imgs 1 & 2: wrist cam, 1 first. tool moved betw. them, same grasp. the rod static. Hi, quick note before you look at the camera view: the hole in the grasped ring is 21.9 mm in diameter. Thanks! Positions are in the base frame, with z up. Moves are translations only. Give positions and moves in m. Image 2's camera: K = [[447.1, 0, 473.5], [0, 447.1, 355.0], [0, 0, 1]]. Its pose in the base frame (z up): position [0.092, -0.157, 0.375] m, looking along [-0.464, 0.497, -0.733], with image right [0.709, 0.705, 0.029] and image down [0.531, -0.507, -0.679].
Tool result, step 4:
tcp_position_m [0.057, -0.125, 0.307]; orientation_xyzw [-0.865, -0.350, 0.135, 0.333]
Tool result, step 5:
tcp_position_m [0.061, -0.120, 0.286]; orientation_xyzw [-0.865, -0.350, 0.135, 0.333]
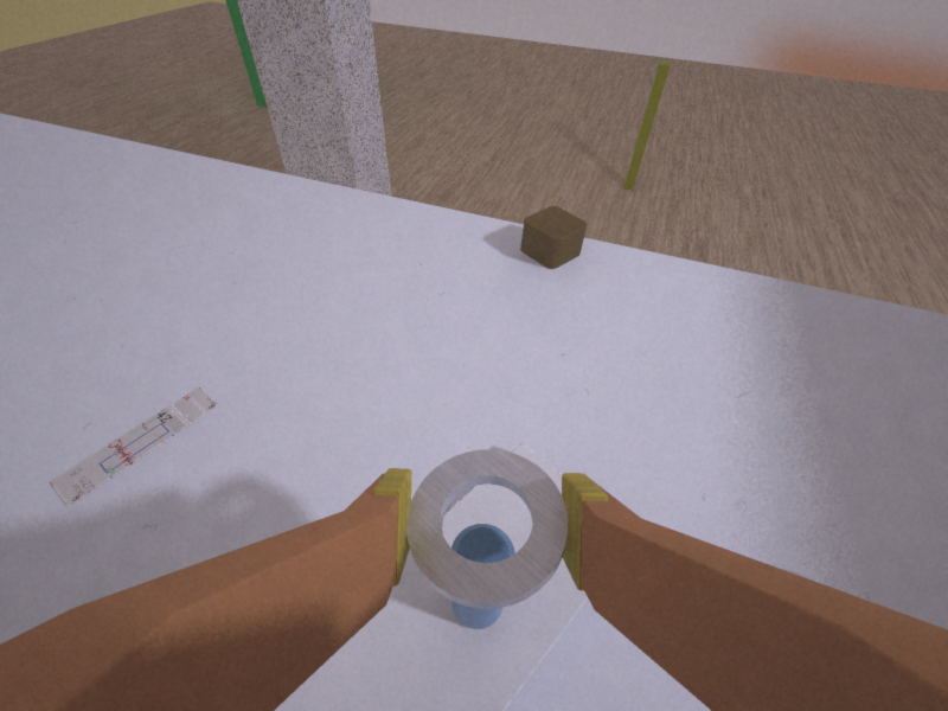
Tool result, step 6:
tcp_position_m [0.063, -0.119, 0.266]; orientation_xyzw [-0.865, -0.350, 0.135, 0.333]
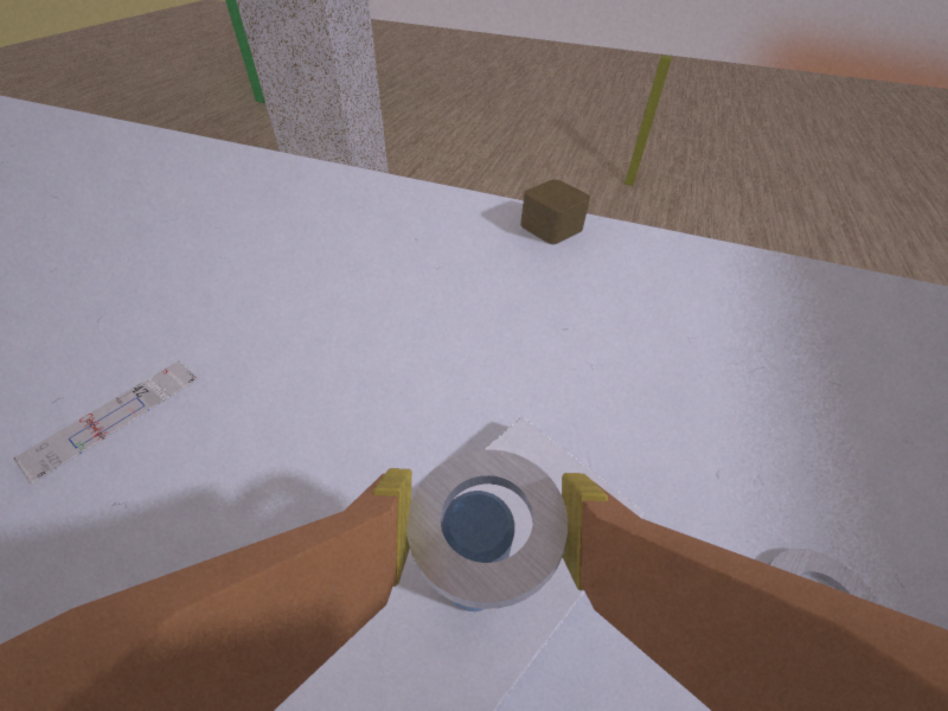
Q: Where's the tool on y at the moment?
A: -0.119

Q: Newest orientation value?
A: [-0.865, -0.350, 0.135, 0.333]

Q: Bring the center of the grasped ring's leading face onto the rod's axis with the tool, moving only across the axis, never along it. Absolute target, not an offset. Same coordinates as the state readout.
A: [0.060, -0.119, 0.266]

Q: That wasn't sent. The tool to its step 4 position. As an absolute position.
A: [0.057, -0.125, 0.307]
